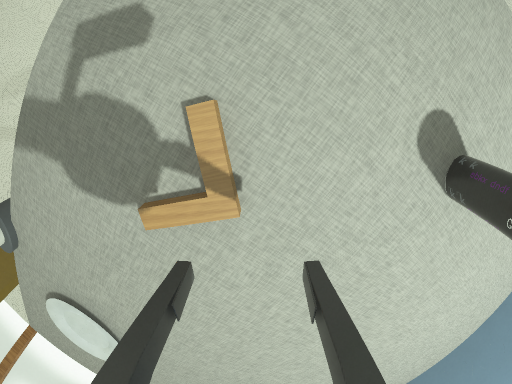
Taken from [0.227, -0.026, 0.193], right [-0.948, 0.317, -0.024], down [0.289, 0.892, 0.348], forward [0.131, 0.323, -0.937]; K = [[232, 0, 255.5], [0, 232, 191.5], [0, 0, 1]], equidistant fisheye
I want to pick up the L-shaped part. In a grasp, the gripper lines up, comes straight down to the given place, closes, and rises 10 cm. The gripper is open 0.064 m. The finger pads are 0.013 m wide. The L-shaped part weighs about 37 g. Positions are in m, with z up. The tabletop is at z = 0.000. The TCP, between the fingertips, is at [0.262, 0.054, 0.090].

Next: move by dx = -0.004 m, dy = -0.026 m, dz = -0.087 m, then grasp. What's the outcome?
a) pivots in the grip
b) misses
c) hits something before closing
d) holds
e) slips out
c

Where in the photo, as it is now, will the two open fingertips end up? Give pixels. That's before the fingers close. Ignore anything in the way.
[211, 182] and [284, 180]

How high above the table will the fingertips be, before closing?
0.003 m
